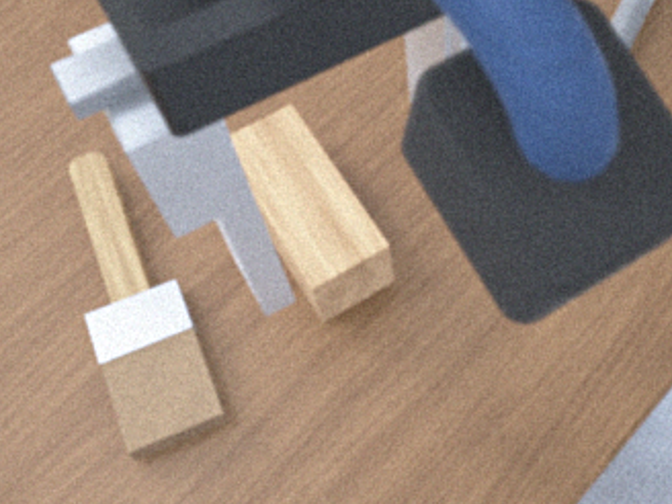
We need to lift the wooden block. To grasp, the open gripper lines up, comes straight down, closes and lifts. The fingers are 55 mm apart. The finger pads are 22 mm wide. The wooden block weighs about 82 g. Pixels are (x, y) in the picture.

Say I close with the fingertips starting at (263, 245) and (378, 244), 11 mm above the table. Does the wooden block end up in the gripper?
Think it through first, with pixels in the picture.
Way in: a finger hits the wooden block at (381, 235).
Answer: No
